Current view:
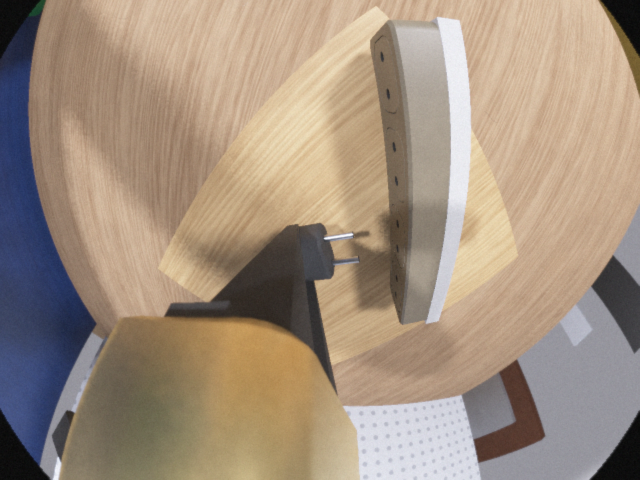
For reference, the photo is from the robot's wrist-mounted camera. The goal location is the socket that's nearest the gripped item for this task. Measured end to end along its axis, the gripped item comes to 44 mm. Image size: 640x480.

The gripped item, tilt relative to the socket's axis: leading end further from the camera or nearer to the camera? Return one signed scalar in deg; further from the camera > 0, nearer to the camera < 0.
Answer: -9
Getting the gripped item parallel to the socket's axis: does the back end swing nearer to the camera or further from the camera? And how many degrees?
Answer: nearer, 9°
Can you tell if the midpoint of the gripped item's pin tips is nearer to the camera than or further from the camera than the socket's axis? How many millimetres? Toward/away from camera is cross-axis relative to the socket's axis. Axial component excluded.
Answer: Can't tell exactly from this view: probably between 8.0 mm nearer and 5.0 mm further. I'd look again from closer, or from another side.
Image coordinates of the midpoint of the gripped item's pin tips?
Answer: (356, 247)
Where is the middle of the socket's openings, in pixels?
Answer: (397, 236)
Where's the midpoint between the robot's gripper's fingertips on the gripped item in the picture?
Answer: (301, 252)
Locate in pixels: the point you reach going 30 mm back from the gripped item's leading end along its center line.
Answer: (309, 253)
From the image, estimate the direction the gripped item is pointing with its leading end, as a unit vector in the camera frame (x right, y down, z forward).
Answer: [0.95, -0.15, -0.26]
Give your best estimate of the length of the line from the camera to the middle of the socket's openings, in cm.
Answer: 14.4 cm
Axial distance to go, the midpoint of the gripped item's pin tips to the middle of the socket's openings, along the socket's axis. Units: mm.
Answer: 26.7 mm
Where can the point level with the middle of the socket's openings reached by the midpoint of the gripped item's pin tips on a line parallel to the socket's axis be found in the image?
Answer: (399, 239)
